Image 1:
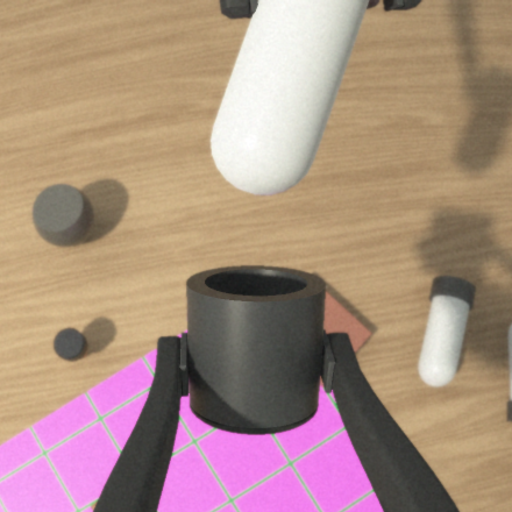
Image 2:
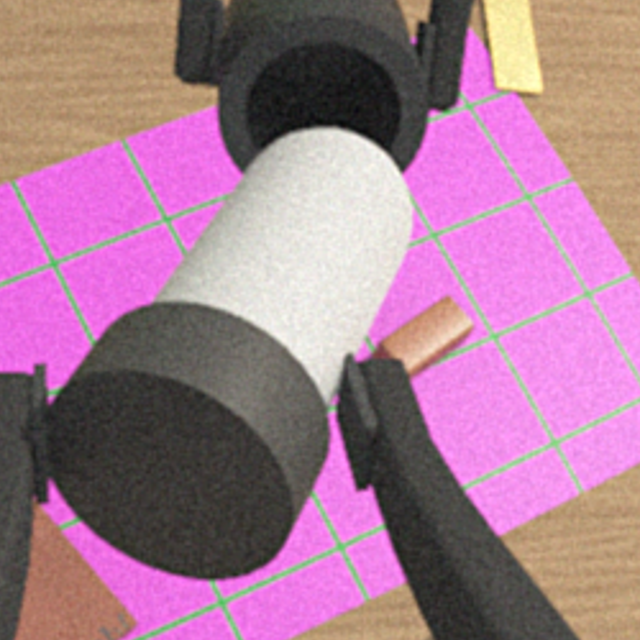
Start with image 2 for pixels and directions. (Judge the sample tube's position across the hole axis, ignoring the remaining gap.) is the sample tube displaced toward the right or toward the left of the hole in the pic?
toward the right
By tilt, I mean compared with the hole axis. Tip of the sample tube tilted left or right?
Right
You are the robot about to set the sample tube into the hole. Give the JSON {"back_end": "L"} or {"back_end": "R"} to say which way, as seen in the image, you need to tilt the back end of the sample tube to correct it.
{"back_end": "R"}
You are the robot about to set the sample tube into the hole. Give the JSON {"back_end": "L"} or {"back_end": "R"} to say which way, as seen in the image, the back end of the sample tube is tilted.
{"back_end": "L"}
